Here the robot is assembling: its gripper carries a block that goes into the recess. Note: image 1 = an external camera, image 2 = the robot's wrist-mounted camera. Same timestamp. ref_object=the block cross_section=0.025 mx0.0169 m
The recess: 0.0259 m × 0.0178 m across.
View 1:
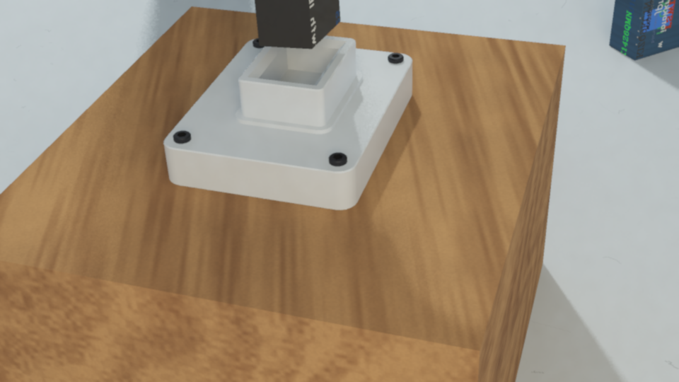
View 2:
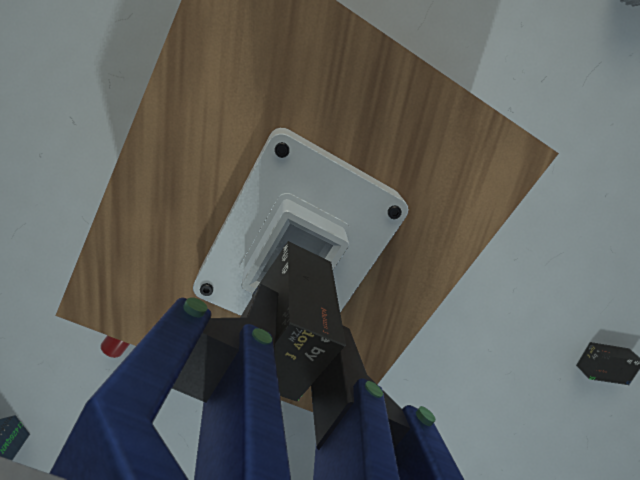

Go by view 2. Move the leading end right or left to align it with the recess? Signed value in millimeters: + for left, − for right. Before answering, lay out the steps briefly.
Leading end at [291, 277], recess at [294, 265]
Gap along the axis ≈ 7.9 mm
Pushed straight in, it lands at [290, 267]
Its miss has a component of 3.7 px left
Scale that way ≈ 2.77 px/mm
Offset = 3.7 / 2.77 = 1.3 mm
Final answer: -1.3

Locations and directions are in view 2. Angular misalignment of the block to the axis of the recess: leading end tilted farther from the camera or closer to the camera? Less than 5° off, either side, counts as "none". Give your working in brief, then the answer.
If it were straight, the block would be seen about 29° from end-on
It's seen about 36° from end-on
Its tail end leans 36 - 29 = 7° farther from the camera, so its leading end points closer to the camera
Final answer: closer

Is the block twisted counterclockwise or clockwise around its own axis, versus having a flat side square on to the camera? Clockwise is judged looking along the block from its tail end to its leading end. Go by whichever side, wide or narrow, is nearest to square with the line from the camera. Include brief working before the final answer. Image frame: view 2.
Across its leading end, its midline runs from [269, 267] to [312, 287]
Square to the camera, that would run from [266, 278] to [315, 276]
So it's rolled about 31° clockwise
Final answer: clockwise
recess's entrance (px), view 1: [298, 58]
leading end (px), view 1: [301, 34]
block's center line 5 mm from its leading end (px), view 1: [299, 18]
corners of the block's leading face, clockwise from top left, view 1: [259, 46], [290, 19], [340, 22], [312, 49]
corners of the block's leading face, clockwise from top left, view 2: [287, 240], [331, 261], [294, 311], [252, 293]
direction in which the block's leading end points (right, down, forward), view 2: [-0.08, -0.52, 0.85]
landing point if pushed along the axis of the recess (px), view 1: [302, 57]

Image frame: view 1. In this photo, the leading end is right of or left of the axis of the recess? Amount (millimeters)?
right, 1.2 mm

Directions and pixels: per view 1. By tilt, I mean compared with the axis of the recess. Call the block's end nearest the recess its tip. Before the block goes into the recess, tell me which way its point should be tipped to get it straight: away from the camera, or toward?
Away

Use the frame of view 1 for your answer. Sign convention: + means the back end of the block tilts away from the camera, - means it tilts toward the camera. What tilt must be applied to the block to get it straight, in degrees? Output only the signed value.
-7
